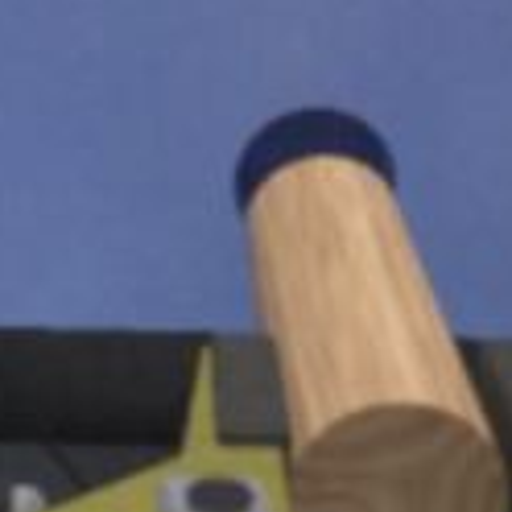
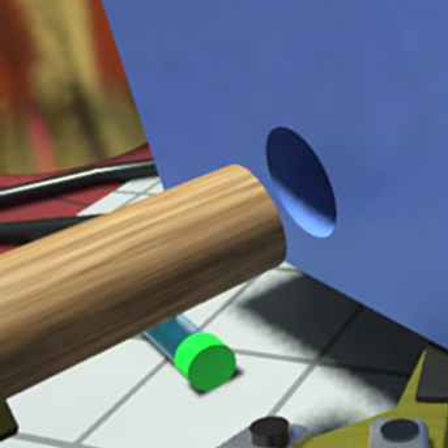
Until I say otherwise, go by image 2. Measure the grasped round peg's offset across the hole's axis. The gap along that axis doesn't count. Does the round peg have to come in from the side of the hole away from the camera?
Yes
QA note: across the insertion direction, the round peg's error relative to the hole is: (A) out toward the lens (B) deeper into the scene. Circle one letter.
B
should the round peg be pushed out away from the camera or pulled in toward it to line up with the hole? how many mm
pulled in toward the camera, 0.7 mm
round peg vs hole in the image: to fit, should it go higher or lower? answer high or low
high
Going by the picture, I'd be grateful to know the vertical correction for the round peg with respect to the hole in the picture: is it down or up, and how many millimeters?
Up, 1.8 mm
